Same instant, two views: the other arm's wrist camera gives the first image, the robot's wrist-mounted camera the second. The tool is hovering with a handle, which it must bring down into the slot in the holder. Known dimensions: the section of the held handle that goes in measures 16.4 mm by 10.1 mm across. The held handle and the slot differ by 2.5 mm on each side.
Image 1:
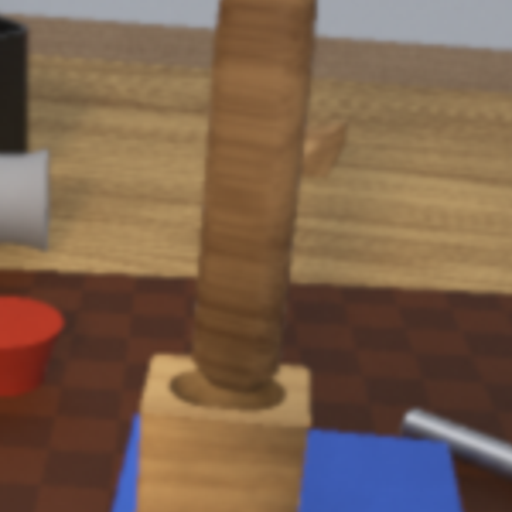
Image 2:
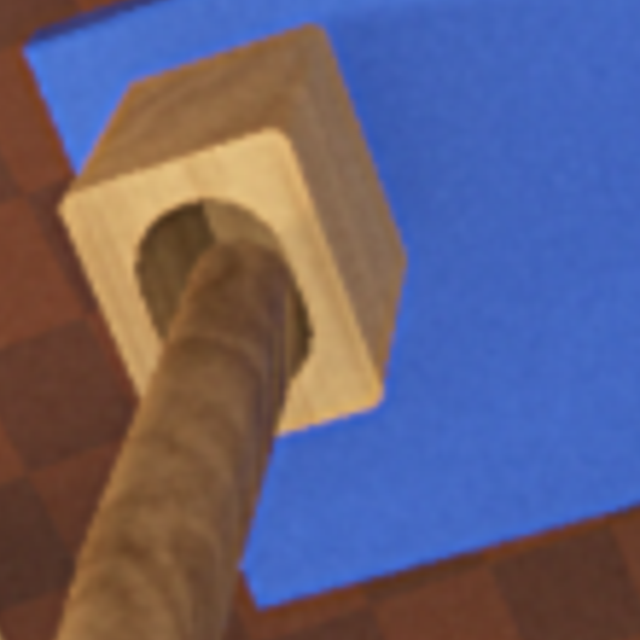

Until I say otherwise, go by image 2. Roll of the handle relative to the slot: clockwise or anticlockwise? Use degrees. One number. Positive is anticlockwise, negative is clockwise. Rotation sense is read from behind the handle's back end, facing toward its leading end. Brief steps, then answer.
Across its leading end, its midline runs from (218, 304) to (280, 306)
Matched to the slot, that would run from (220, 314) to (278, 296)
So it's rolled about 19° clockwise
Final answer: -19
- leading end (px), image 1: (233, 383)
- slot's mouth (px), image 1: (227, 389)
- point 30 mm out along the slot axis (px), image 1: (240, 234)
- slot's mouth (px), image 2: (224, 302)
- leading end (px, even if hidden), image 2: (249, 305)
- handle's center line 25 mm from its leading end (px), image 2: (214, 410)
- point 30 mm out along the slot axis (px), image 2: (178, 430)
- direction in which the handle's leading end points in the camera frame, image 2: [0.07, -0.49, 0.87]
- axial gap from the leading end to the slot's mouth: 0.2 mm
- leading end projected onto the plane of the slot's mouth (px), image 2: (249, 304)
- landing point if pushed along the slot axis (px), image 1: (233, 383)
